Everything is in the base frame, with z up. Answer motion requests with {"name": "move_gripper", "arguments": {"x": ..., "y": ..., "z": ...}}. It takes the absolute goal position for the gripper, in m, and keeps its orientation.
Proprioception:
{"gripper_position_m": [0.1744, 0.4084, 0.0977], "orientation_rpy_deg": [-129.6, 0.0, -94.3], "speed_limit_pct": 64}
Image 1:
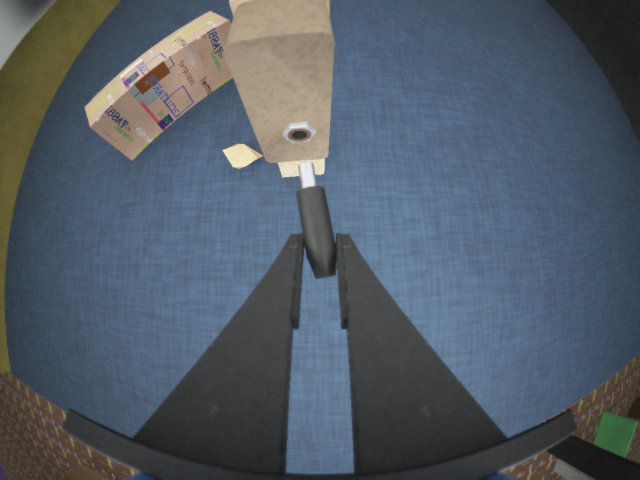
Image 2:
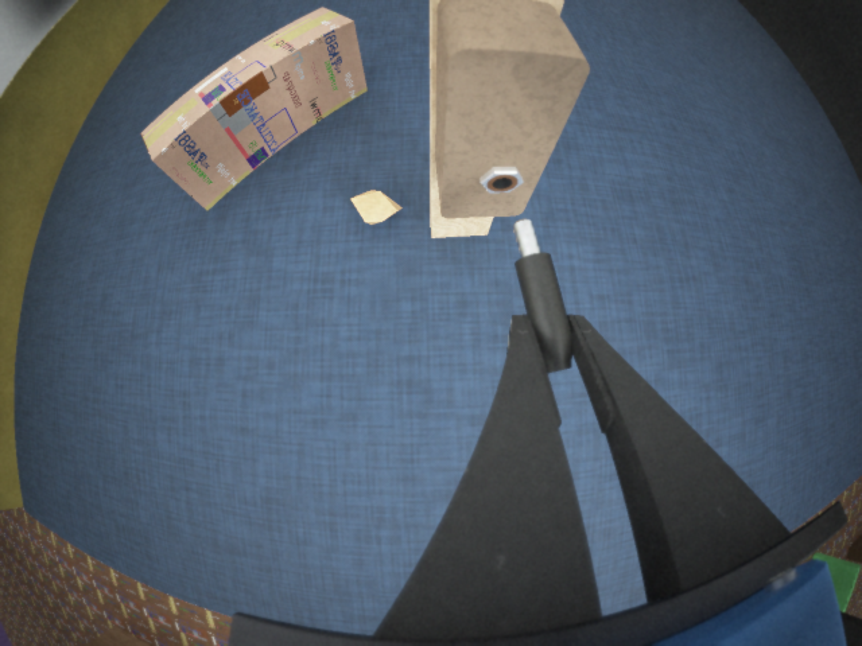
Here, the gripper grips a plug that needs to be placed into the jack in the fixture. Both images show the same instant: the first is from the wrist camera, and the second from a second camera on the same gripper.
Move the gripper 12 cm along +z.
{"name": "move_gripper", "arguments": {"x": 0.1744, "y": 0.4084, "z": 0.2177}}
